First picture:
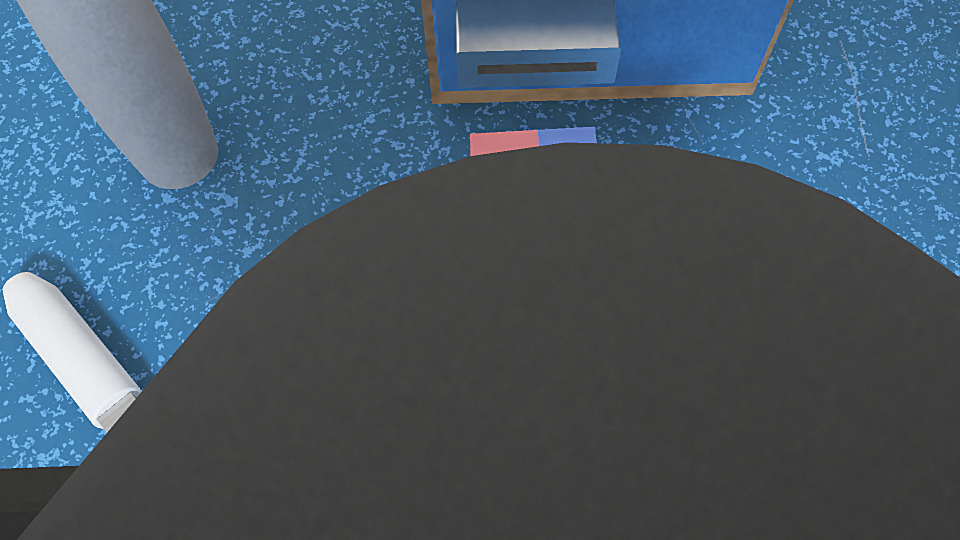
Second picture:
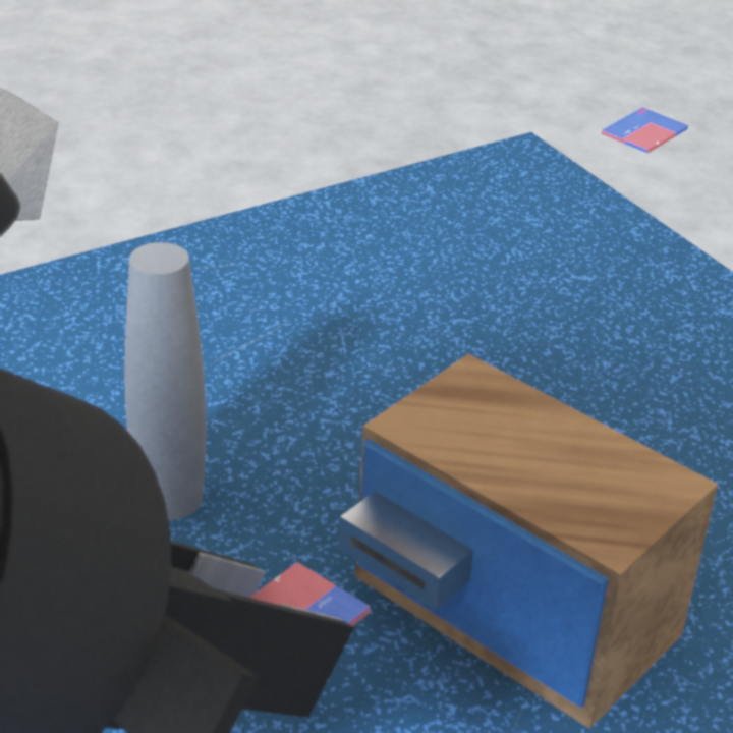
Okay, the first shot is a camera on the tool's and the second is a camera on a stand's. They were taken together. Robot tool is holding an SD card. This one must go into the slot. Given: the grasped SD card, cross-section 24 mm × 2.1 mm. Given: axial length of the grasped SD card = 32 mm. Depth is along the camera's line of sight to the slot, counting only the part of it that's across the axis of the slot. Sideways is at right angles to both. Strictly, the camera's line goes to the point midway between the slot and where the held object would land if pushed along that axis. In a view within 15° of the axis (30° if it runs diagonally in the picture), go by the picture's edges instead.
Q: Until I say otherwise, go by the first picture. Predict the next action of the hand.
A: Twist the SD card 3° clockwise, as seen from its back end. Move the SD card 2 mm right and 3 mm away from the camera. Then push it straight in.
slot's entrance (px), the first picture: [537, 68]
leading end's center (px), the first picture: [532, 132]
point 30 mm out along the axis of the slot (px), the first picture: [545, 192]
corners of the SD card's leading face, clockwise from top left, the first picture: [470, 133], [594, 125], [594, 132], [470, 139]
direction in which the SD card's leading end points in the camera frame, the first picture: [-0.02, -0.90, 0.44]
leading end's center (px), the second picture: [333, 586]
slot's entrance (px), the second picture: [387, 562]
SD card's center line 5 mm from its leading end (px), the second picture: [319, 597]
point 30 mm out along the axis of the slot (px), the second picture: [306, 625]
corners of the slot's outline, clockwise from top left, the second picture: [351, 535], [425, 582], [424, 590], [350, 543]
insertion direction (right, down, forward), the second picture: [0.66, -0.42, 0.62]
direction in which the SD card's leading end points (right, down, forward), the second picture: [0.66, -0.42, 0.62]
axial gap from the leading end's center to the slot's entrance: 18 mm
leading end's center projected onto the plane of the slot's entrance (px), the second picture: [381, 549]
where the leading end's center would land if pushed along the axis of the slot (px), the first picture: [527, 58]
